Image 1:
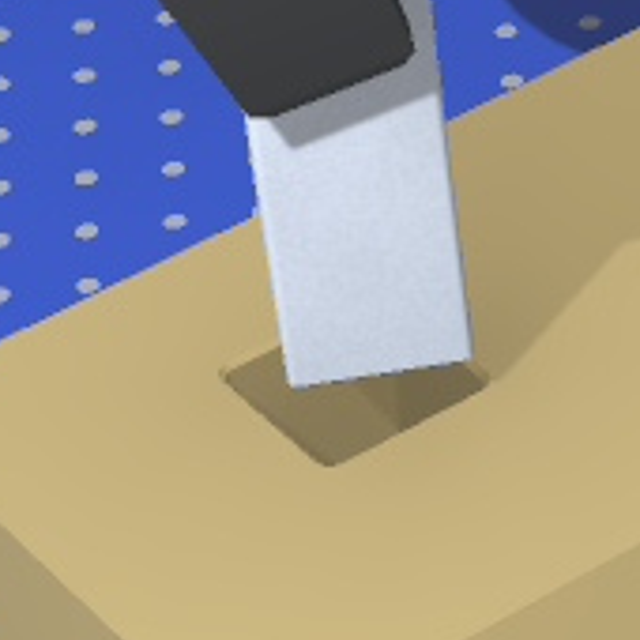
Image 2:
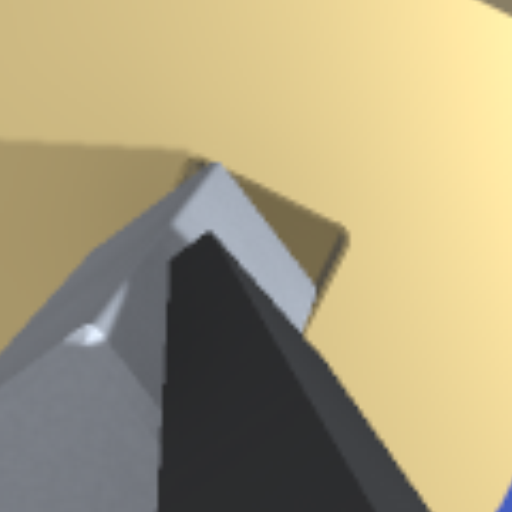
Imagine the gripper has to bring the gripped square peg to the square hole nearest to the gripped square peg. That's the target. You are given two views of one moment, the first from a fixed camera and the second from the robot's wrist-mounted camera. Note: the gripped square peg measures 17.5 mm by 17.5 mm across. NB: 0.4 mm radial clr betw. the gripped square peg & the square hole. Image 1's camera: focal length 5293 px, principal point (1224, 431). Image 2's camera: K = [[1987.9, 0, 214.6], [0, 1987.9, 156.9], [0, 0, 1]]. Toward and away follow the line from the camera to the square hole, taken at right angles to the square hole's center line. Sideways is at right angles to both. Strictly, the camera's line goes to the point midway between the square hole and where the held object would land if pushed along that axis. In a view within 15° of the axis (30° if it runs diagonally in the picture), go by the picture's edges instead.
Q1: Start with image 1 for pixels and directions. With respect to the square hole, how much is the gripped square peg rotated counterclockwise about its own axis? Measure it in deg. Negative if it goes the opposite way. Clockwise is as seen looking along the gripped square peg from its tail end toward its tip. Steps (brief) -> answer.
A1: Across its tip, its midline runs from (290, 337) to (454, 312)
Matched to the square hole, that would run from (304, 359) to (440, 290)
So it's rolled about 27° clockwise
=> -27
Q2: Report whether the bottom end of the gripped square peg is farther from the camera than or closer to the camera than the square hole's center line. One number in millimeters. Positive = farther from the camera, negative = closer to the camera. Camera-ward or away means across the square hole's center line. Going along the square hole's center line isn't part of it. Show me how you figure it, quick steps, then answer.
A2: Image 1: tip at (372, 325), square hole at (354, 376)
Image 2: tip at (203, 271), square hole at (233, 272)
Let g be the gap along the axis, d the offset away from image 1's camera, and s the offset to the right in image 1
s ≈ 2.4 mm
In image 1 it looks 4.5 mm out along the axis: 0.77 g + 0.64 d = 4.5
In image 2 it looks 1.4 mm out along the axis: 0.26 g + 0.87 d - 0.43 s = 1.4
Solving: g = 4.7 mm, d = 1.4 mm
=> 1.4
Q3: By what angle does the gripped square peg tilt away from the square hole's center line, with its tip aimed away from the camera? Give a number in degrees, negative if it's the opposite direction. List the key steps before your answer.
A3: Tip at (372, 325)
20 mm back along its center line: (349, 158)
If it were straight, that would be at (349, 158)
The difference has a component of 0.0 px farther from the camera
At about 6.57 px/mm, that's 0.0 / 6.57 = 0.0 mm
Its tail end leans asin(0.0 / 20) = 0° that way
=> 0
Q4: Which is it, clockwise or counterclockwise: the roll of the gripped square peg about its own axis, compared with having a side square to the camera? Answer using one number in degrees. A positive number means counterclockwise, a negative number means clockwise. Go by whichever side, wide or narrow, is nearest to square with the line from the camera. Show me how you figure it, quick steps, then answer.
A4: Across its tip, its midline runs from (290, 337) to (454, 312)
Square to the camera, that would run from (290, 336) to (454, 313)
So it's rolled about 2° counterclockwise
=> 2
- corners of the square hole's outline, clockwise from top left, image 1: (219, 370), (379, 289), (489, 381), (327, 465)
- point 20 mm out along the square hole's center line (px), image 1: (330, 211)
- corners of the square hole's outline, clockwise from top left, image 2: (192, 158), (348, 234), (274, 384), (121, 308)
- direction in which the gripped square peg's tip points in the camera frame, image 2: [0.13, -0.17, 0.98]
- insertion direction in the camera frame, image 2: [0.13, -0.17, 0.98]
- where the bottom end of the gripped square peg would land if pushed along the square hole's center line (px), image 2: (209, 261)
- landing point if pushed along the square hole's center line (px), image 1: (378, 363)
